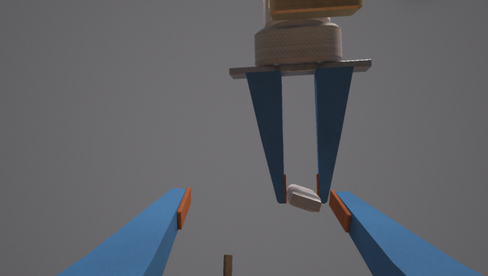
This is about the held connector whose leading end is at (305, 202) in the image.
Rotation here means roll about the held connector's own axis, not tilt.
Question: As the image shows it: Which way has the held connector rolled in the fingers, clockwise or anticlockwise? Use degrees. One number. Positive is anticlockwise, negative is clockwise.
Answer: -18
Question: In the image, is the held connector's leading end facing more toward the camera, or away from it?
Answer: toward
